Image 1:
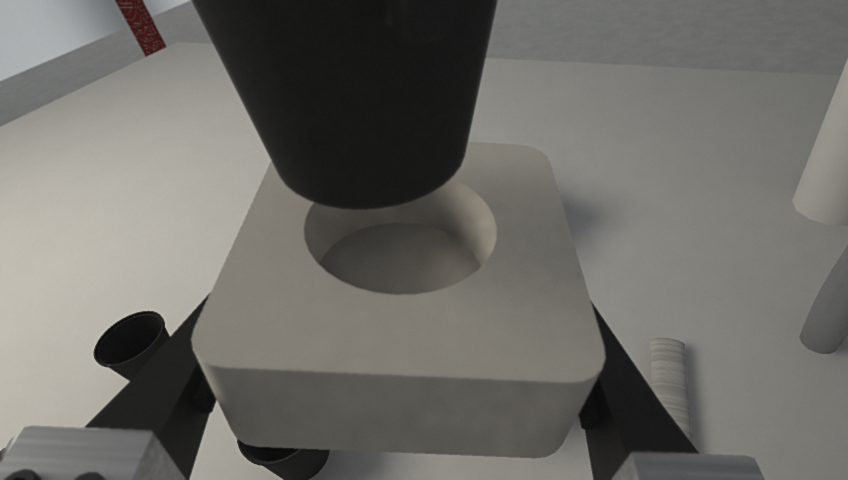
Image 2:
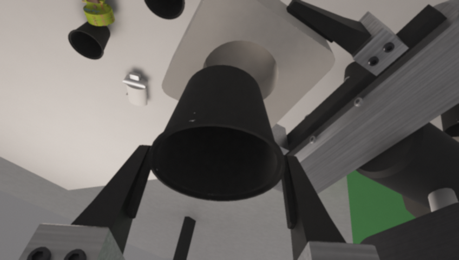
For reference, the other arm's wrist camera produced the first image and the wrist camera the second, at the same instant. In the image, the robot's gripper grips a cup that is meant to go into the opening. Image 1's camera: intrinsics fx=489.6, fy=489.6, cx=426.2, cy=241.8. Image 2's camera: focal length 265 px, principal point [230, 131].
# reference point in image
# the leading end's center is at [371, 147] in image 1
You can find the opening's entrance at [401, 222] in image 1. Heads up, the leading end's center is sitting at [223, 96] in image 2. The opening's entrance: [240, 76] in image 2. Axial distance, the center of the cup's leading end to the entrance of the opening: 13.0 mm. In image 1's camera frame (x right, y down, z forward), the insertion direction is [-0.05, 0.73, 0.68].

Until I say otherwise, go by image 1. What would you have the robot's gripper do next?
Swing the cup's rear end 4.4° right, pivoting on its leading end. Move the cup 0.54 cm right and 0.55 cm toward the camera. Then guide it straight in.
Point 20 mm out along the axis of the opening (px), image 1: [403, 128]
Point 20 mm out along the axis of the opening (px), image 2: [239, 102]
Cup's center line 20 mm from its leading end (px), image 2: [220, 130]
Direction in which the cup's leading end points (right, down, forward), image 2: [0.04, -0.75, 0.66]
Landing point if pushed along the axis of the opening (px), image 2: [224, 80]
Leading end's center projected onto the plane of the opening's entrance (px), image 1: [373, 204]
